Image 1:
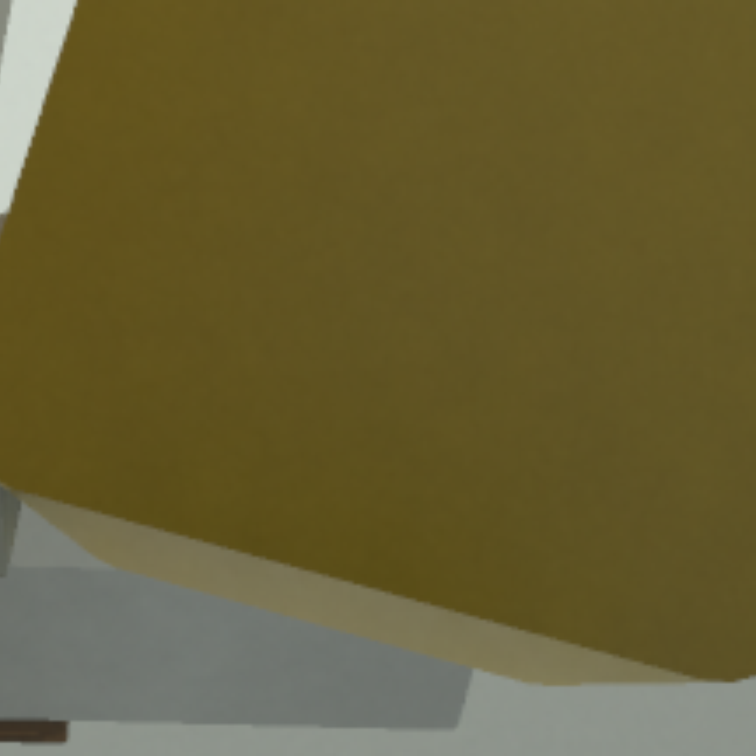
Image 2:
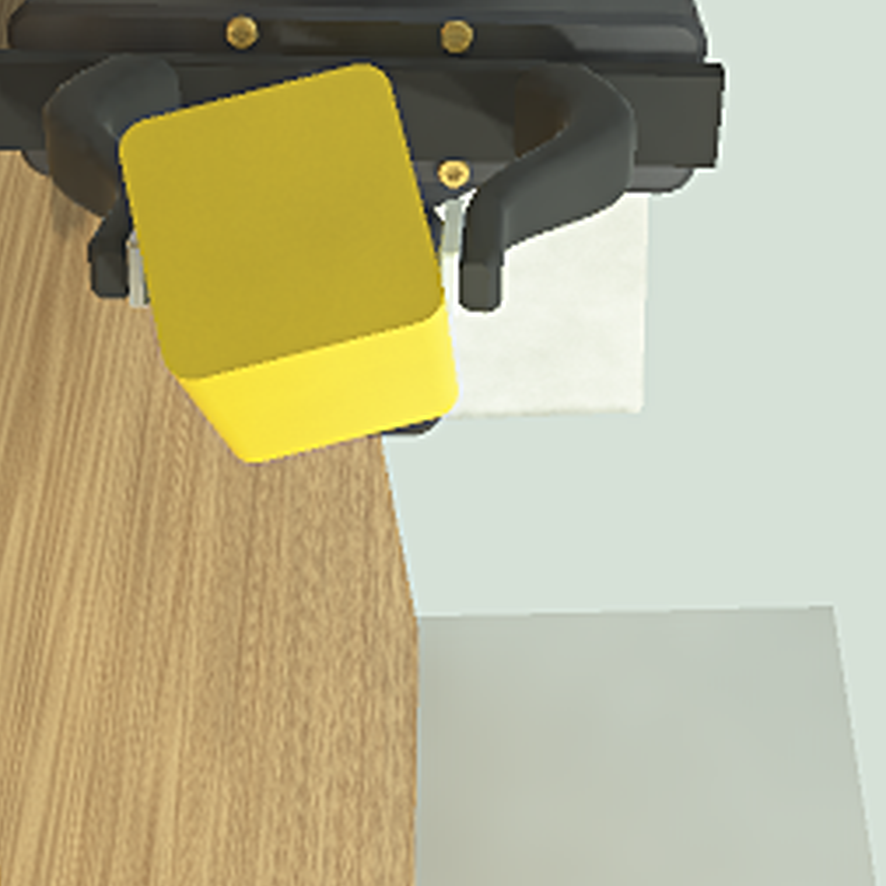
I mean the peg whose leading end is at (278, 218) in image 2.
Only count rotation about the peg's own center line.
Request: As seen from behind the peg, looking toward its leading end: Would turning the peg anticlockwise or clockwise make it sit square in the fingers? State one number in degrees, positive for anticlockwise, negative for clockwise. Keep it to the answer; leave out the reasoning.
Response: 17
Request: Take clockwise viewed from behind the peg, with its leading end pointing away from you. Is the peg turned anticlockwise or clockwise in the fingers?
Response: clockwise
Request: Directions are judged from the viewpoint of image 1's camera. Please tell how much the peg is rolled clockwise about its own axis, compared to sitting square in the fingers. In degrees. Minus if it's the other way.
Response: 17
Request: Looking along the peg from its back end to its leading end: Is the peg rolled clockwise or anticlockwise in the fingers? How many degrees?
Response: clockwise, 17 degrees
